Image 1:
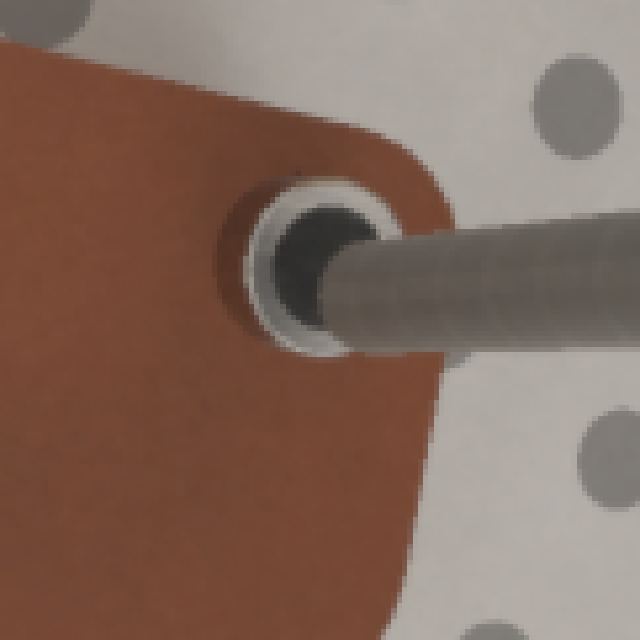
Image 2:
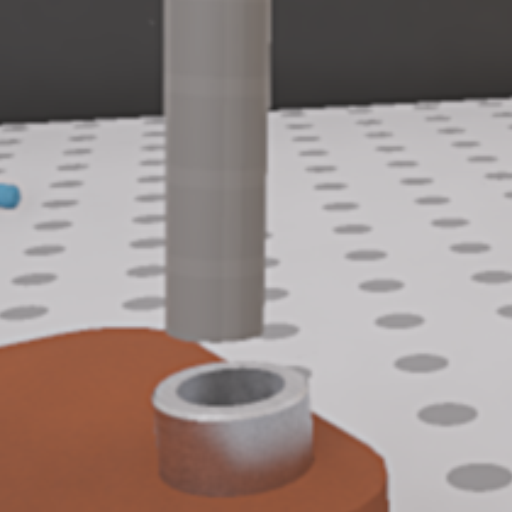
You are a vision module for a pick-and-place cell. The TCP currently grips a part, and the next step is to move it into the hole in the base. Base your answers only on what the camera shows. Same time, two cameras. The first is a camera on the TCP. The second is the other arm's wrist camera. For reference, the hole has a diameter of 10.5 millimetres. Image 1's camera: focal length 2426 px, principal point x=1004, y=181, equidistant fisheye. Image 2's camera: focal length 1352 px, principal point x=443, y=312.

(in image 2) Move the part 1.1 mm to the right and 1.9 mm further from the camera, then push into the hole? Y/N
No. Swing the part's rear end 5 degrees to the left and 3 degrees nearer to the camera, pivoting on its tip. Then make that move, and slide it straight in.
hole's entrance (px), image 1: x=330, y=267
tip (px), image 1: x=369, y=297
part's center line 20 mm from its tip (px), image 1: x=476, y=290
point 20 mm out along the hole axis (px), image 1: x=430, y=285
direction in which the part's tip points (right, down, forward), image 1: [-0.63, 0.07, 0.78]
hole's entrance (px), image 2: x=231, y=386
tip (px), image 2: x=215, y=330
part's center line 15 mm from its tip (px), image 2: x=216, y=169
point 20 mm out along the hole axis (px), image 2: x=215, y=182
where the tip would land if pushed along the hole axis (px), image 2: x=220, y=394
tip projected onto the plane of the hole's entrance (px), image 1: x=339, y=291
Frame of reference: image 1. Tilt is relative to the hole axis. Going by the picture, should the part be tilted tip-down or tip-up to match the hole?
tip-up
